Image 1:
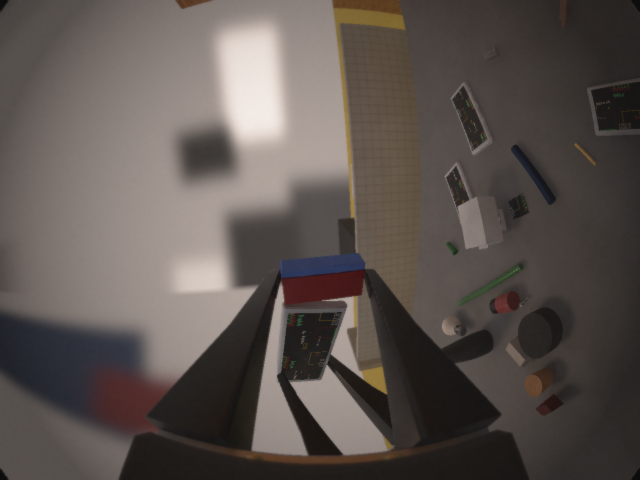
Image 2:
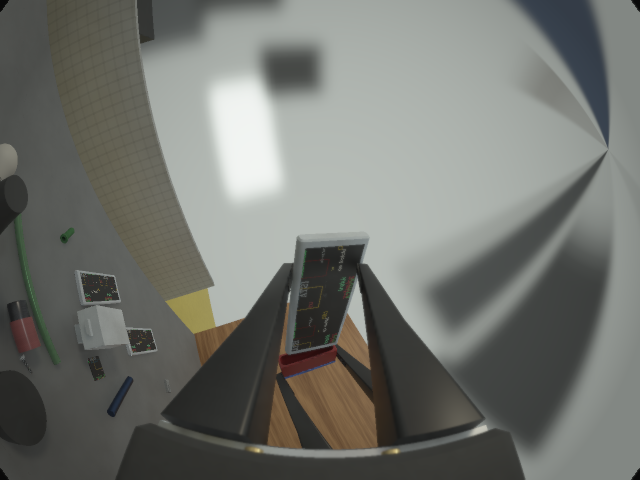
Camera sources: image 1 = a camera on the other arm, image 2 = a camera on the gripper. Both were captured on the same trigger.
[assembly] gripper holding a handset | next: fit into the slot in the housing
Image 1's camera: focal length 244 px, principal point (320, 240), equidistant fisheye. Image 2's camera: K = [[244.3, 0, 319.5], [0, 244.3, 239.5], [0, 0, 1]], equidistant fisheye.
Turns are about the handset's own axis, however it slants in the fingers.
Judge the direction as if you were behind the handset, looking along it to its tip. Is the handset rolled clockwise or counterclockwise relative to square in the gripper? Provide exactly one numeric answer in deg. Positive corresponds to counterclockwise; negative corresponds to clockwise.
+23
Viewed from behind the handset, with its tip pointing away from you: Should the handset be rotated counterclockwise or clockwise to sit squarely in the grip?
Clockwise
